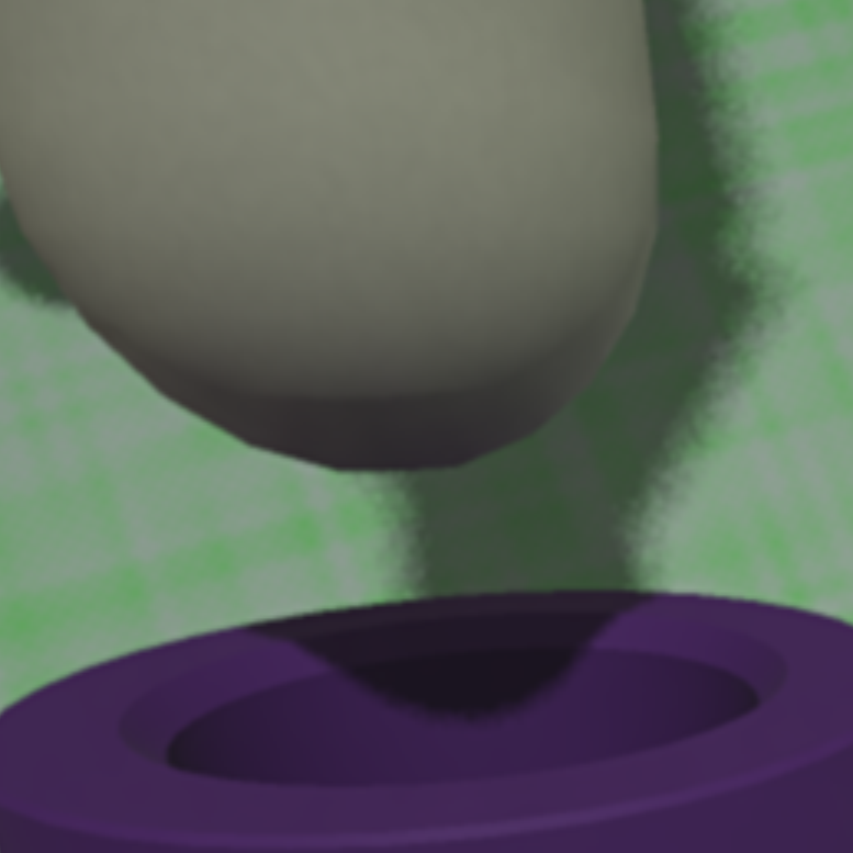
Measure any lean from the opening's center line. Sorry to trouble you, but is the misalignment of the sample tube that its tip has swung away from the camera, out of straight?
No
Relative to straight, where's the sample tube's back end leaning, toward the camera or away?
It's leaning away from the camera.
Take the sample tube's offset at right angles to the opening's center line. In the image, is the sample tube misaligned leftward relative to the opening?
Yes
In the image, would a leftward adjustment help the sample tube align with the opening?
No
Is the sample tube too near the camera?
No
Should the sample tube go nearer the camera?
Yes
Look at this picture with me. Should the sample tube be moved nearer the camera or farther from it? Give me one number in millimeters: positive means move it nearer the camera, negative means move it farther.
+2.1 mm
